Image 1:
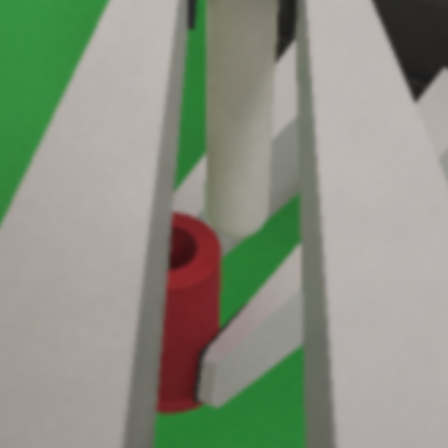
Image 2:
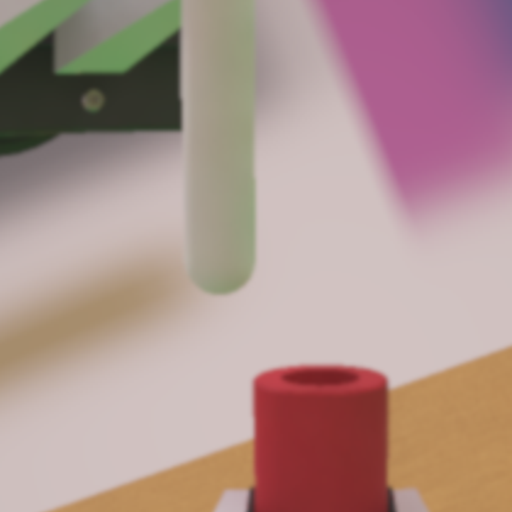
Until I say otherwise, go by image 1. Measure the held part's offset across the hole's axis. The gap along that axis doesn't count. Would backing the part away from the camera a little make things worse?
No
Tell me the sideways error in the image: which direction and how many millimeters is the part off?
Right, 11.2 mm
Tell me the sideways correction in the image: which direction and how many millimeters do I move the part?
Left, 11.2 mm
